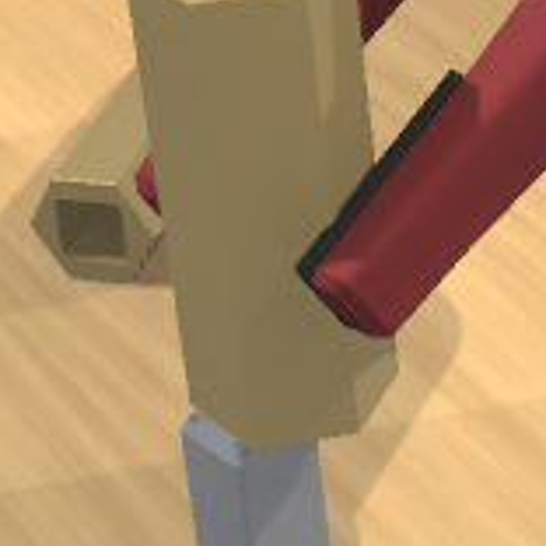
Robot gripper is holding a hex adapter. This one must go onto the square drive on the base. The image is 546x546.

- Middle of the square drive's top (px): (245, 411)
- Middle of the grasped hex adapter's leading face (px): (295, 390)
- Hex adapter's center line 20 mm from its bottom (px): (270, 206)
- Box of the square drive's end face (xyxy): [186, 377, 304, 447]
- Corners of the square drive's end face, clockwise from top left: (186, 413), (252, 377), (304, 410), (238, 447)
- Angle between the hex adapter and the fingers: 61.4 deg
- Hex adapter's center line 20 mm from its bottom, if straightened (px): (271, 205)
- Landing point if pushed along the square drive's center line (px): (300, 433)
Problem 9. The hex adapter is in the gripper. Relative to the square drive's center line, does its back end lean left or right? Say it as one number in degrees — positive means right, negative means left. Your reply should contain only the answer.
-0.3
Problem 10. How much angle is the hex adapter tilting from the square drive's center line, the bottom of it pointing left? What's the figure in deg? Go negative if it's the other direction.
-0.3
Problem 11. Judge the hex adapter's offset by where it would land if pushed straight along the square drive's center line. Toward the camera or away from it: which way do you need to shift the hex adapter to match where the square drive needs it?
Away
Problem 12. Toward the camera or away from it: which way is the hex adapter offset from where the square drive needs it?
Toward
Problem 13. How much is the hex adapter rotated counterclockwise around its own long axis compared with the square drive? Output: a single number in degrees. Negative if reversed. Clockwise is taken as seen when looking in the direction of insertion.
28.1
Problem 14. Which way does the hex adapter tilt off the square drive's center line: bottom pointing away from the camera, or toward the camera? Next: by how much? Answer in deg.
0.4 deg away
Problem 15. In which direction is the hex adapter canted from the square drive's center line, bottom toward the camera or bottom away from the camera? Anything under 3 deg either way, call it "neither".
neither
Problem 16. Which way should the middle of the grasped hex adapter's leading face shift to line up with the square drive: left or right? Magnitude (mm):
4.8 mm left
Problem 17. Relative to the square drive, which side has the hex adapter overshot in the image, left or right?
Right
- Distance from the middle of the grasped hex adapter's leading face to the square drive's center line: 6.6 mm
